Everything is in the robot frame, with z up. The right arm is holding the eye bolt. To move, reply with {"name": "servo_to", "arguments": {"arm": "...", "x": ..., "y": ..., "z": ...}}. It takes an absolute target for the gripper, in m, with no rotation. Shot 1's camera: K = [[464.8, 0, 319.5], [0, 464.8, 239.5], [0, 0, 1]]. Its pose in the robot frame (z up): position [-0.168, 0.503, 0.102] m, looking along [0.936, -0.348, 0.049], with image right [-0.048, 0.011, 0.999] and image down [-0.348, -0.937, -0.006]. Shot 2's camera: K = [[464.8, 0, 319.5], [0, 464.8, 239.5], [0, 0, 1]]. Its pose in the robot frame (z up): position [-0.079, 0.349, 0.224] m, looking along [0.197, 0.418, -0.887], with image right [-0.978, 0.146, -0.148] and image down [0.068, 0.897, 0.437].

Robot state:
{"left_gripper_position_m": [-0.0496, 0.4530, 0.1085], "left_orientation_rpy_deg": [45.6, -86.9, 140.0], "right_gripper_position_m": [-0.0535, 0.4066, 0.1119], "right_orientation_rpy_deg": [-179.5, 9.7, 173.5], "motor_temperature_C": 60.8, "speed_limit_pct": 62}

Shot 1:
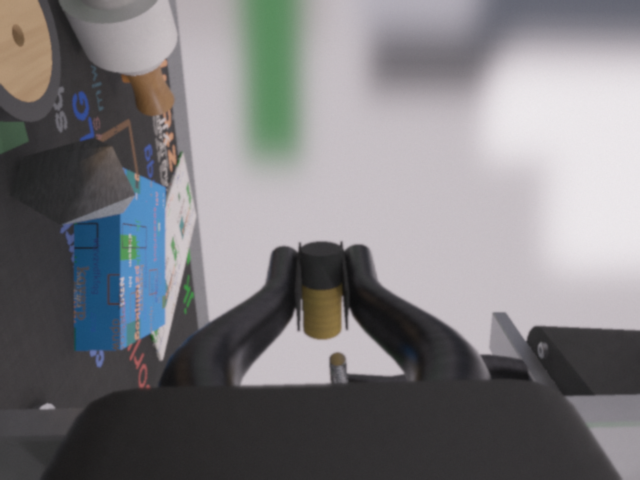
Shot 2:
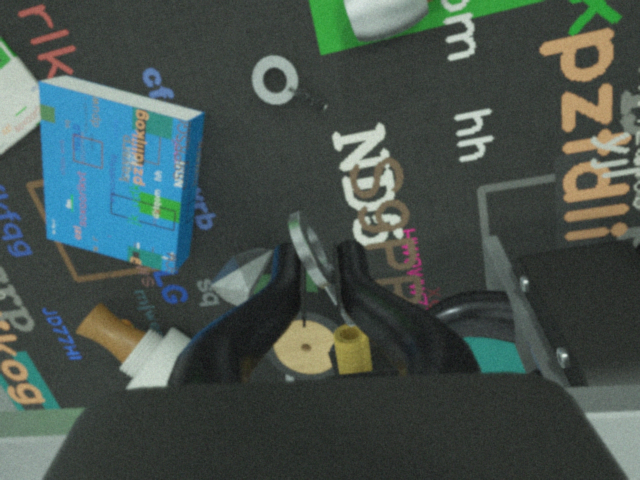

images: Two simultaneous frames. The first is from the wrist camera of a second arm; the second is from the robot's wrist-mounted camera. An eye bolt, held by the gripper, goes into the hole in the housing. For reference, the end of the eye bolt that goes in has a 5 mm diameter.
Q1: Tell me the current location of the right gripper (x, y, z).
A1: [-0.0535, 0.4066, 0.1119]
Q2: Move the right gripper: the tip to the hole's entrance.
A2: {"name": "servo_to", "arguments": {"arm": "right", "x": -0.0510, "y": 0.4141, "z": 0.1078}}
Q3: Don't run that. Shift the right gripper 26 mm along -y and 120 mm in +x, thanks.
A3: {"name": "servo_to", "arguments": {"arm": "right", "x": 0.0665, "y": 0.3806, "z": 0.1119}}
